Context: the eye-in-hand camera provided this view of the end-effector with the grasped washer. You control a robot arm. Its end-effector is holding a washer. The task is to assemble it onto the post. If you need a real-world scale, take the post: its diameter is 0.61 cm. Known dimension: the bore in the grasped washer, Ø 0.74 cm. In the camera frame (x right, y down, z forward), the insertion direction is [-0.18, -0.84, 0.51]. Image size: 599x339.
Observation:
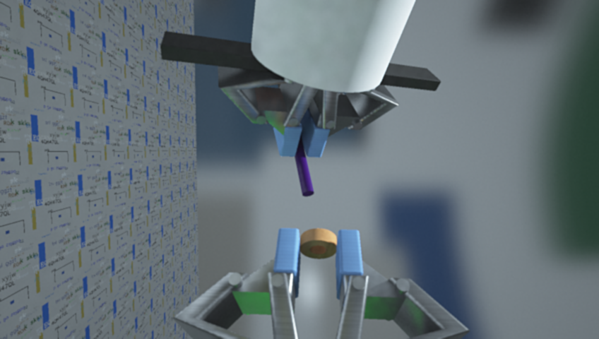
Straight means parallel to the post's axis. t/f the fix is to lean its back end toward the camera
false
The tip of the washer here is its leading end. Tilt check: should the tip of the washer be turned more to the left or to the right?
left
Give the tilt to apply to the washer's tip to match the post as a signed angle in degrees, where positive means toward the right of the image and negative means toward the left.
-11°
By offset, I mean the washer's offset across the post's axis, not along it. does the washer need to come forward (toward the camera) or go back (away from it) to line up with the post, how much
back, 2.6 mm
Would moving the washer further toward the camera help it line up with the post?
No
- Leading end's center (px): (318, 238)
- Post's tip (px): (308, 193)
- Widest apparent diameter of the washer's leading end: 36 px
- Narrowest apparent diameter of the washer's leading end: 19 px
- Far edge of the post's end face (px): (308, 196)
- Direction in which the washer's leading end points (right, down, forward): [0.05, -0.71, 0.70]
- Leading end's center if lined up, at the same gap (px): (318, 239)
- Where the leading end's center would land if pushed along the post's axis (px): (308, 191)
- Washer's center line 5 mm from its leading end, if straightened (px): (320, 248)
